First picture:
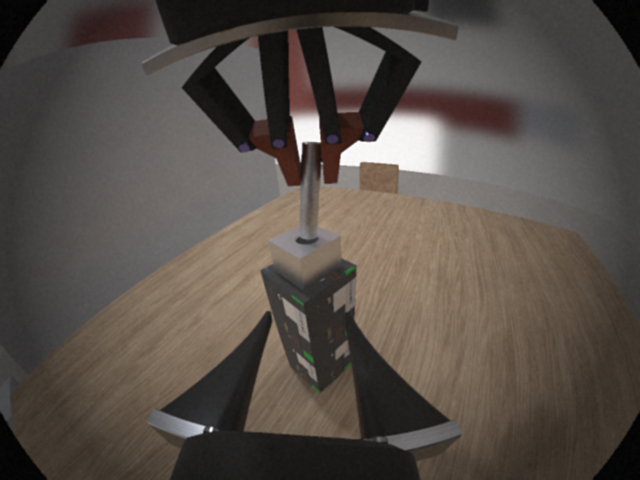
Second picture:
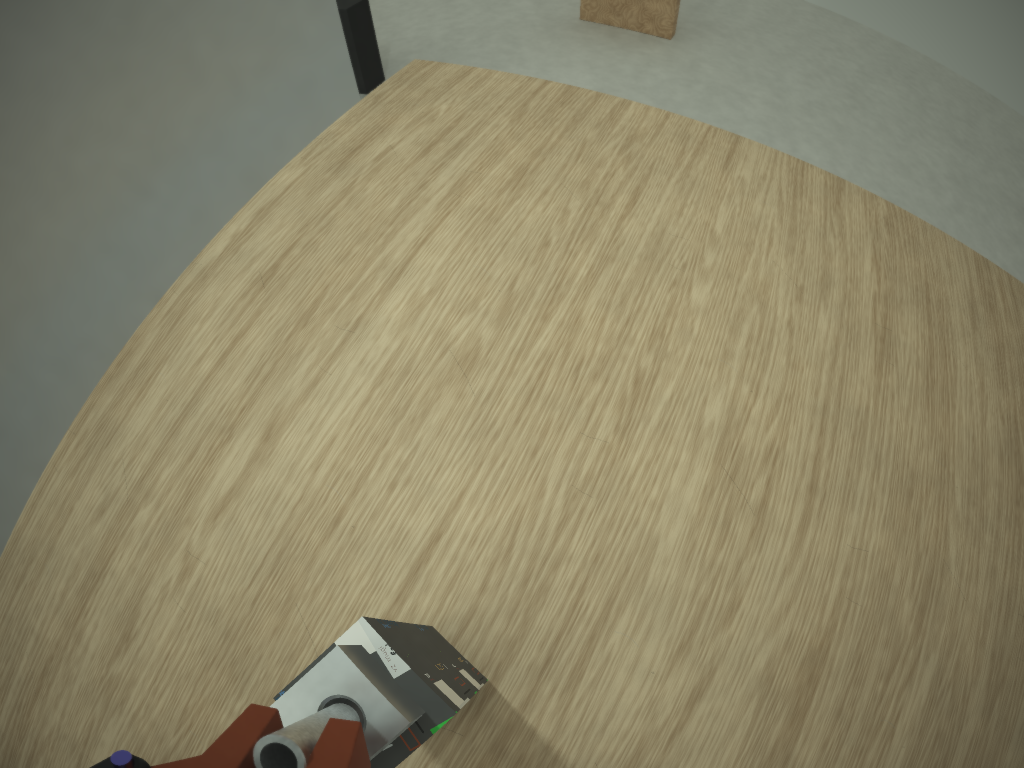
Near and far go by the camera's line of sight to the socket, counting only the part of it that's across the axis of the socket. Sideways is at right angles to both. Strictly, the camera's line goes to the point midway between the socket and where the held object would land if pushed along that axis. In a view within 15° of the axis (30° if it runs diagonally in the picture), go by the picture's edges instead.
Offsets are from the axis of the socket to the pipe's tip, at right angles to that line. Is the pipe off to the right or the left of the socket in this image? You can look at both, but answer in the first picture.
The right

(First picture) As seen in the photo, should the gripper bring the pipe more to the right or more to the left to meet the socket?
It should bring it more to the left.

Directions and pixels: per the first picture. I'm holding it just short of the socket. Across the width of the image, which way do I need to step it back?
To the left.

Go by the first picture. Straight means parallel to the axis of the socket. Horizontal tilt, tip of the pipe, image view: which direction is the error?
Left
